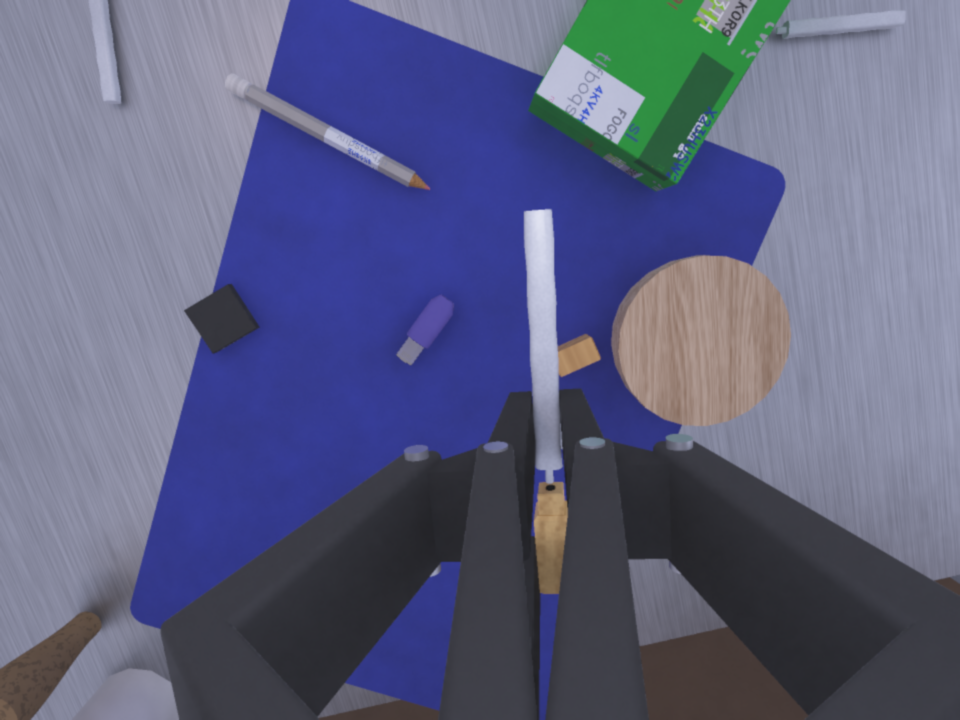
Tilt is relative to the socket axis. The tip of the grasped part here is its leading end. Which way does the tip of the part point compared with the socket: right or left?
Left
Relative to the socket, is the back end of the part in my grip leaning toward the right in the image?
Yes
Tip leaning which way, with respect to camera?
Away from the camera.
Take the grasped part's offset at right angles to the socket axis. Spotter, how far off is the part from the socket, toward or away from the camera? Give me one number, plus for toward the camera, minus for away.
+3.5 mm
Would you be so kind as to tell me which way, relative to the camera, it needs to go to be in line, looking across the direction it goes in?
Away from the camera
